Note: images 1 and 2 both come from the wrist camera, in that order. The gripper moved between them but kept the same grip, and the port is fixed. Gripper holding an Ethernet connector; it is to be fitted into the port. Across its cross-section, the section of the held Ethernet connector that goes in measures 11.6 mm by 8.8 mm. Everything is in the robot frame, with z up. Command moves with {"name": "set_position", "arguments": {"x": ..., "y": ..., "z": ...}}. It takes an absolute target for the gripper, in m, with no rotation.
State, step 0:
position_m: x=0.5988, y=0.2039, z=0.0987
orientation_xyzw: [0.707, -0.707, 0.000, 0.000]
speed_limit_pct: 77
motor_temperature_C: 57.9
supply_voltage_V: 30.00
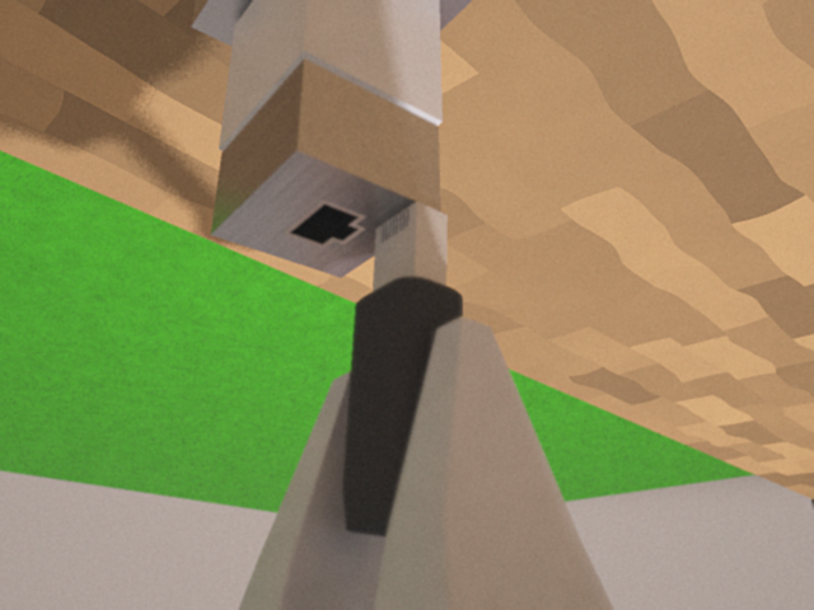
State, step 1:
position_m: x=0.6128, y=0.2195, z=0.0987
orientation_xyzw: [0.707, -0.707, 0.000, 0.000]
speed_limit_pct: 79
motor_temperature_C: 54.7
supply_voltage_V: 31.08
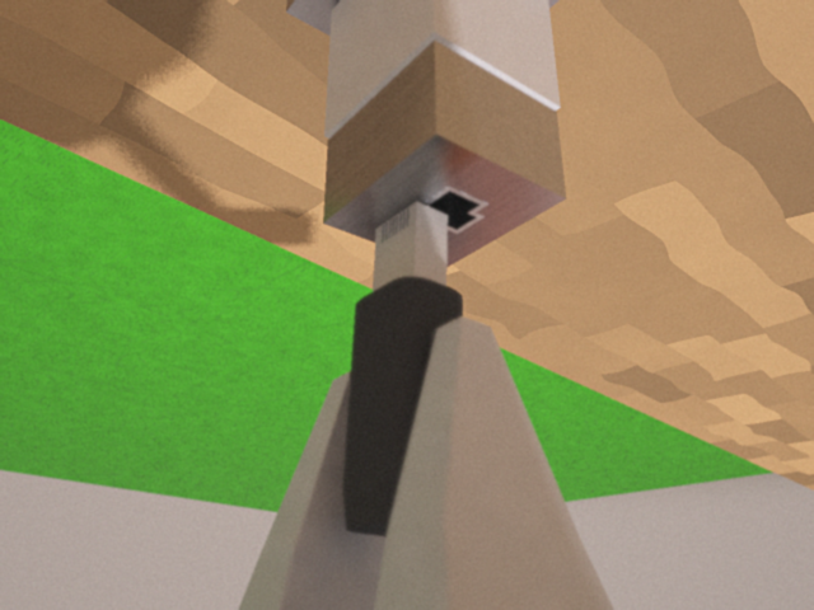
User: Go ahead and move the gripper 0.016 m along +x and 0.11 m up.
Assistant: {"name": "set_position", "arguments": {"x": 0.6288, "y": 0.2195, "z": 0.2087}}
